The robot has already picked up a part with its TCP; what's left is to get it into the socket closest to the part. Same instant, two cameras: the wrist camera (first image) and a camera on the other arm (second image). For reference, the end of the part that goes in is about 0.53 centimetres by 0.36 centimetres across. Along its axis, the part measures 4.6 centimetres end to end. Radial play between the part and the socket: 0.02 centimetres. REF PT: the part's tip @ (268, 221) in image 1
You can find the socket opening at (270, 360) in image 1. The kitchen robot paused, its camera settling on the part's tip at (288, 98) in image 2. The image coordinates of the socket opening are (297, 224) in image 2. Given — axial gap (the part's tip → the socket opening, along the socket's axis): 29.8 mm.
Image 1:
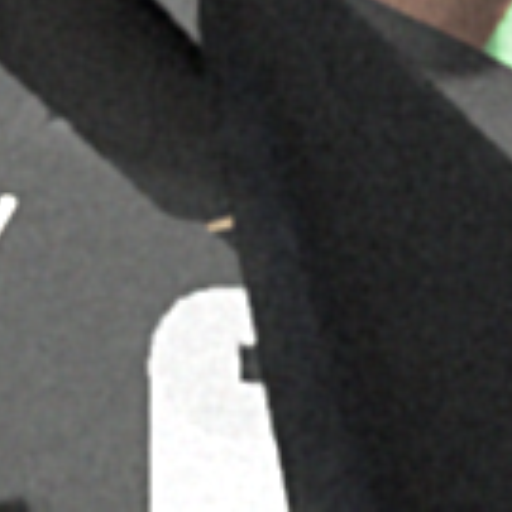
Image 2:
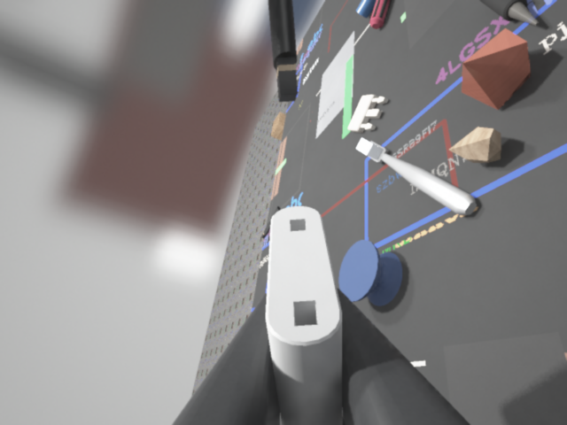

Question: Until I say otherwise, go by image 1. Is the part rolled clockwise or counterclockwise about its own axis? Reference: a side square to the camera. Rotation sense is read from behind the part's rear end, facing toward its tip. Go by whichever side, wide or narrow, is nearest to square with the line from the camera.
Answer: clockwise
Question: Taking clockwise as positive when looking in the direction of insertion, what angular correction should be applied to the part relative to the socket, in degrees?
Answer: 6°
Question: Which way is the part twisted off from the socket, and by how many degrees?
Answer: Counterclockwise, 6°
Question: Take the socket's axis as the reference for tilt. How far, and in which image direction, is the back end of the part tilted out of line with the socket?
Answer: 24° to the left
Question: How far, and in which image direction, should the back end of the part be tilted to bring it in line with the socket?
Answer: 24° to the right
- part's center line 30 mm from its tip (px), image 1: (79, 34)
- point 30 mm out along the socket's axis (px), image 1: (293, 220)
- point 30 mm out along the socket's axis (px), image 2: (288, 98)
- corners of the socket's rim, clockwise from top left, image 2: (289, 219), (305, 218), (306, 230), (290, 231)
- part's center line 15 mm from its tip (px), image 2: (282, 24)
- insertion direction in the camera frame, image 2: [0.09, 0.88, 0.47]
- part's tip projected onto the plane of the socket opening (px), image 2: (297, 221)
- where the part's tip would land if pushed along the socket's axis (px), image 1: (249, 360)
